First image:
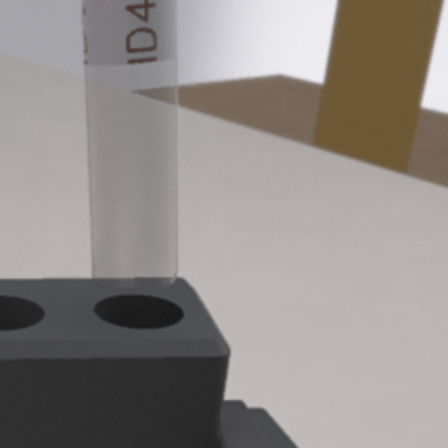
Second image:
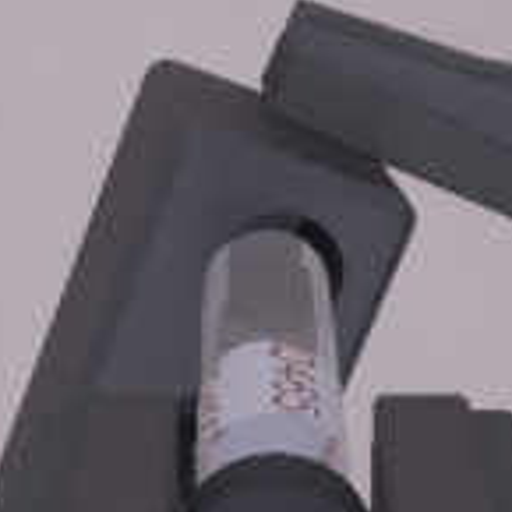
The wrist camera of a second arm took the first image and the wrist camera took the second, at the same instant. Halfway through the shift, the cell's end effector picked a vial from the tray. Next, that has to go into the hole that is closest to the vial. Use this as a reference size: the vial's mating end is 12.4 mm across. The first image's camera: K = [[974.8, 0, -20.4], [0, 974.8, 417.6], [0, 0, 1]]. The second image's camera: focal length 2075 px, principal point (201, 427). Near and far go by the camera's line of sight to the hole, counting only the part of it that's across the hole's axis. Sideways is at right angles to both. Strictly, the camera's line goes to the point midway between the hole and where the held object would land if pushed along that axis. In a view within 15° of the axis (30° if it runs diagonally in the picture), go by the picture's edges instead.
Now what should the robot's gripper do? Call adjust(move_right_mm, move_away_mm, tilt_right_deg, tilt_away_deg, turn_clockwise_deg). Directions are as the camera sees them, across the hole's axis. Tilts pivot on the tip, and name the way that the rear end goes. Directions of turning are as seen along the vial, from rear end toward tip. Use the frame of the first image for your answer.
adjust(0.9, -1.7, 6, -4, 0)
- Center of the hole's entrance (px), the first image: (138, 311)
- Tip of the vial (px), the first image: (135, 281)
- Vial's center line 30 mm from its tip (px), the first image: (130, 64)
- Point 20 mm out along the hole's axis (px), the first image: (150, 175)
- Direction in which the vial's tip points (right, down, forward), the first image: [0.08, 0.91, 0.41]
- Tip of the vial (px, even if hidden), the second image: (266, 285)
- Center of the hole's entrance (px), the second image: (280, 274)
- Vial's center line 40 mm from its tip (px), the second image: (272, 452)
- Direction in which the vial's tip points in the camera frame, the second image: [0.02, -0.41, 0.91]
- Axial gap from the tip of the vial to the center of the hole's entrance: 0.004 m
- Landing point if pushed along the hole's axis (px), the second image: (261, 274)
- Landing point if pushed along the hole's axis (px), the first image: (132, 306)
